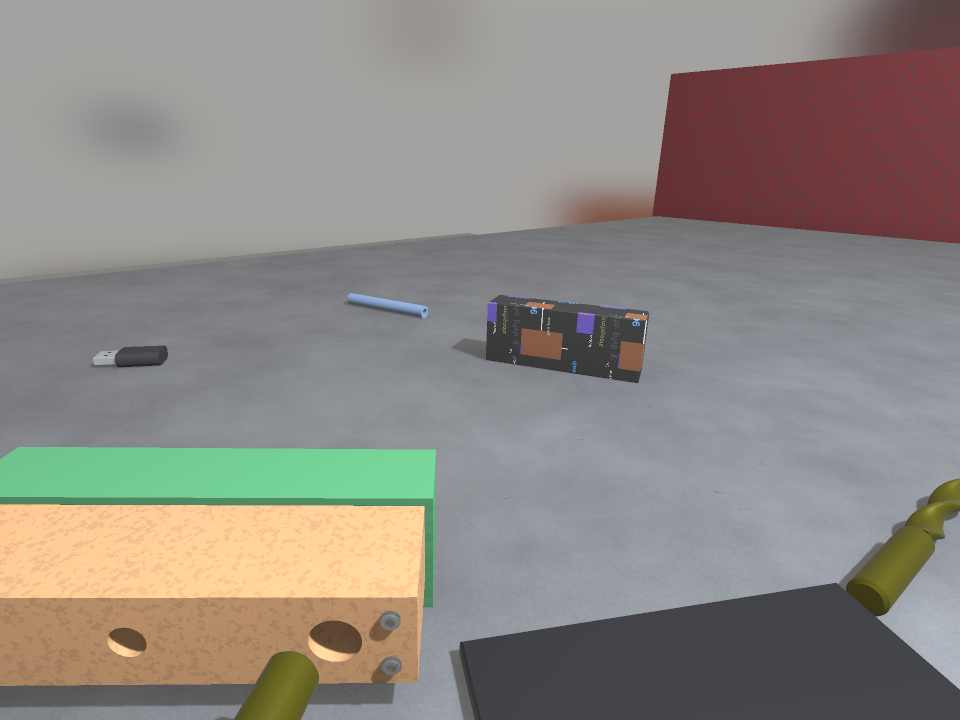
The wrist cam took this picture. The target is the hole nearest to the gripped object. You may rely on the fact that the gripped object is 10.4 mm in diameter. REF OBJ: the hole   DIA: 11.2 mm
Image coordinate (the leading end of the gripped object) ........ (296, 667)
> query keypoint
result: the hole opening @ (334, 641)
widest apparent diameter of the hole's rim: 54 px
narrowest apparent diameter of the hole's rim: 41 px
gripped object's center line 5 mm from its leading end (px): (283, 691)
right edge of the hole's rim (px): (361, 646)
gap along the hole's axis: 0.0079 m
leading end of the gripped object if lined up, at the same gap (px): (326, 675)
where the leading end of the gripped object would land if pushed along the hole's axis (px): (306, 634)

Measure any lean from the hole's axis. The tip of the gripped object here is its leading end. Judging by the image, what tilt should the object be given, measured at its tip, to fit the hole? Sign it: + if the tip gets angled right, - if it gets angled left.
-11°

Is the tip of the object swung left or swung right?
It's swung right.

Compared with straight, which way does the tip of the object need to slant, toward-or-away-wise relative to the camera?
Away from the camera
